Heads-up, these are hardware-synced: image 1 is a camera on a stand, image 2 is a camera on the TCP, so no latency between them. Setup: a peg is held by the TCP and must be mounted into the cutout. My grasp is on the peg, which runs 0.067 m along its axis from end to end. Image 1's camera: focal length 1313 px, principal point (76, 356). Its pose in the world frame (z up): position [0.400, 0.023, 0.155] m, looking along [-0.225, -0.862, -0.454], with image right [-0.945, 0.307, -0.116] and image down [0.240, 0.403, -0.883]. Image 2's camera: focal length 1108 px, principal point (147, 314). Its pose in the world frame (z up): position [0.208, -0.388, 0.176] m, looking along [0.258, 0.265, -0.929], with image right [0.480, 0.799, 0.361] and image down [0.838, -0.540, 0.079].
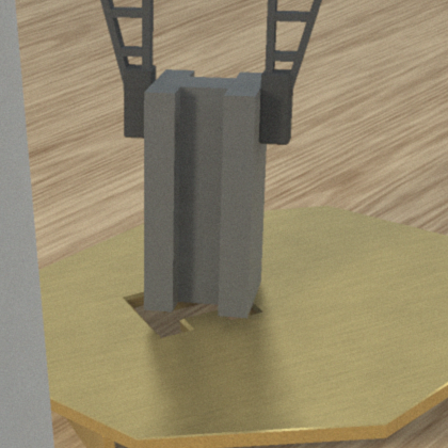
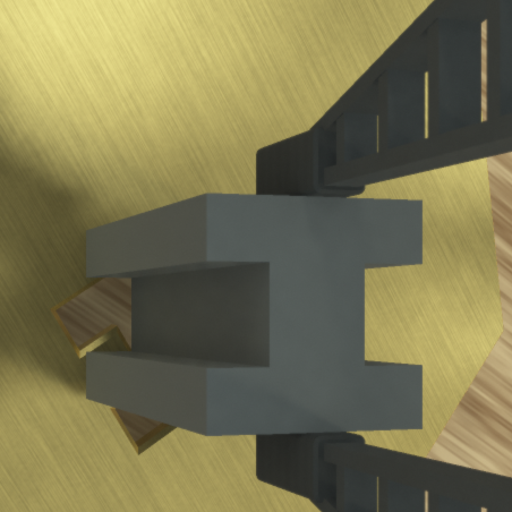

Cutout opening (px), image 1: (190, 304)
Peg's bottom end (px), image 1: (204, 295)
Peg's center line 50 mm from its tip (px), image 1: (207, 139)
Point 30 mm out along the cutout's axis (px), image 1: (183, 216)
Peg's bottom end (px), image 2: (166, 314)
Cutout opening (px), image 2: (165, 335)
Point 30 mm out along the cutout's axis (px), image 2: (231, 351)
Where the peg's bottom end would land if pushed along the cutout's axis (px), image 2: (161, 313)
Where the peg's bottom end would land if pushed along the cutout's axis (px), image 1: (204, 302)

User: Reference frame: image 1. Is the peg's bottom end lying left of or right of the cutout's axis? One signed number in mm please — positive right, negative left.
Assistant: 4.4

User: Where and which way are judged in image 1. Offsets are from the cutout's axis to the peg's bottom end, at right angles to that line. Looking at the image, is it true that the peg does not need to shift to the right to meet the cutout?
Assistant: Yes

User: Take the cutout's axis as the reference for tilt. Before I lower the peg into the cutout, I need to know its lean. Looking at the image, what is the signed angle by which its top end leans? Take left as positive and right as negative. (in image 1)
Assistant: -5°

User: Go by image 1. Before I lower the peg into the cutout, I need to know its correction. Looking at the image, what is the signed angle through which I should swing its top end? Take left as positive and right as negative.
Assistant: 5°

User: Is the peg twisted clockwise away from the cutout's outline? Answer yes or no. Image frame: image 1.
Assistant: Yes

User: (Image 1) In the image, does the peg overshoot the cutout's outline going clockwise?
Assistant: Yes.

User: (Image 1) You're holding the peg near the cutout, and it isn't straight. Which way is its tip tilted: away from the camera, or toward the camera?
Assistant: toward

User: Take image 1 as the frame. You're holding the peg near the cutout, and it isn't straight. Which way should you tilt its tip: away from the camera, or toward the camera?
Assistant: away
